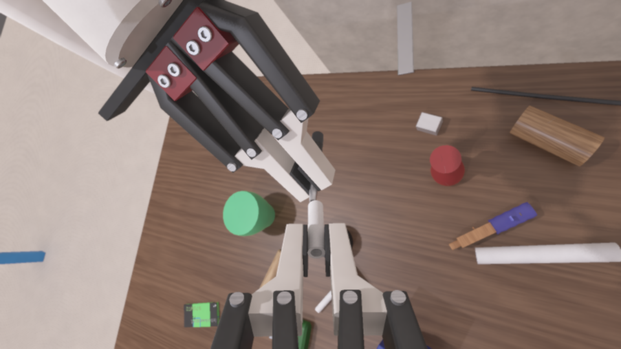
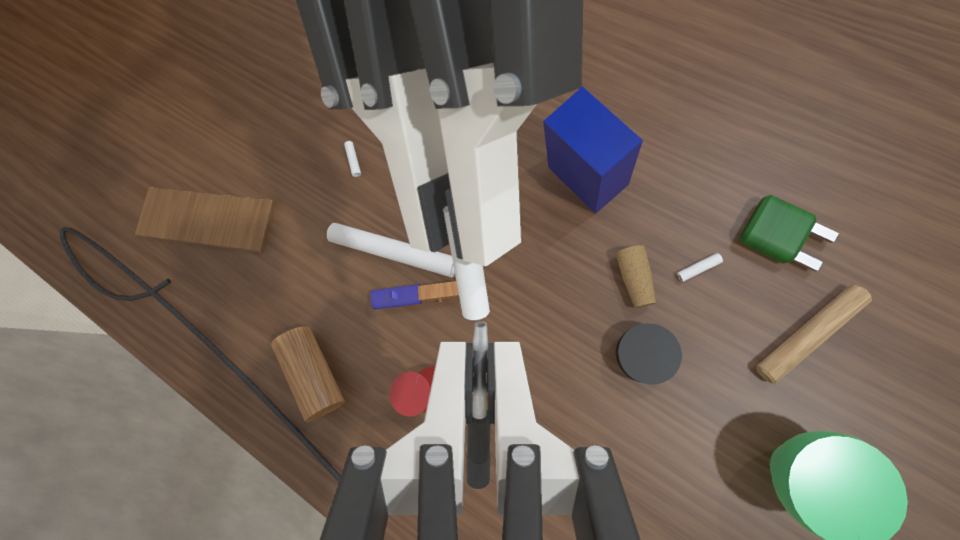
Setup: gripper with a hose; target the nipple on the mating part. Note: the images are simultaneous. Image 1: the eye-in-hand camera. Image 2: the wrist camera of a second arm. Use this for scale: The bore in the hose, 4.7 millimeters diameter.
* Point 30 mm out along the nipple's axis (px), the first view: (308, 254)
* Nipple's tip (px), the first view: (312, 201)
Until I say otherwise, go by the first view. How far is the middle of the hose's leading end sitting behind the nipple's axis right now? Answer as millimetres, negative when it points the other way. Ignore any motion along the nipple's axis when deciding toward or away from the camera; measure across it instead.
-0.1
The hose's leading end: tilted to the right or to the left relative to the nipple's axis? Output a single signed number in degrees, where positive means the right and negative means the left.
-3
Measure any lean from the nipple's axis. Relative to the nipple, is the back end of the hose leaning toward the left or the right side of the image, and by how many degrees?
Toward the right side, 3 degrees
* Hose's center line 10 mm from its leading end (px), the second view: (470, 280)
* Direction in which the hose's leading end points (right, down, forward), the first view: [0.00, -0.56, 0.83]
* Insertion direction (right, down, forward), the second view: [-0.01, 0.92, 0.38]
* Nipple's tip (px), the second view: (480, 324)
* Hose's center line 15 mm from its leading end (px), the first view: (316, 227)
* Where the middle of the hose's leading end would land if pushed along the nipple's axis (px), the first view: (315, 201)
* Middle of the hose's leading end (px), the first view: (315, 205)
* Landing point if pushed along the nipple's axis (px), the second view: (476, 322)
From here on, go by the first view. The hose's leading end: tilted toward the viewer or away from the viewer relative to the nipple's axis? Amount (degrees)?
Away, 9°
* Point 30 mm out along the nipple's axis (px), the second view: (482, 214)
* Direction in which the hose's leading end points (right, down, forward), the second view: [0.14, 0.88, 0.45]
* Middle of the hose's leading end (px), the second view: (476, 313)
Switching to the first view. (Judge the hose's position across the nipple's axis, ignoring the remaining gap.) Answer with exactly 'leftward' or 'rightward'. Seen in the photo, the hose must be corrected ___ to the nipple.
leftward
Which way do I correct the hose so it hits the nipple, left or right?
left
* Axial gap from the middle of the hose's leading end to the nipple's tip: 2.8 mm
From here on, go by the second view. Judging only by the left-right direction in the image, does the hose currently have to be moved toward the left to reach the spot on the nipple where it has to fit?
No
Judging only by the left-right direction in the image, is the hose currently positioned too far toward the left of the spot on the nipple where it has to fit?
Yes
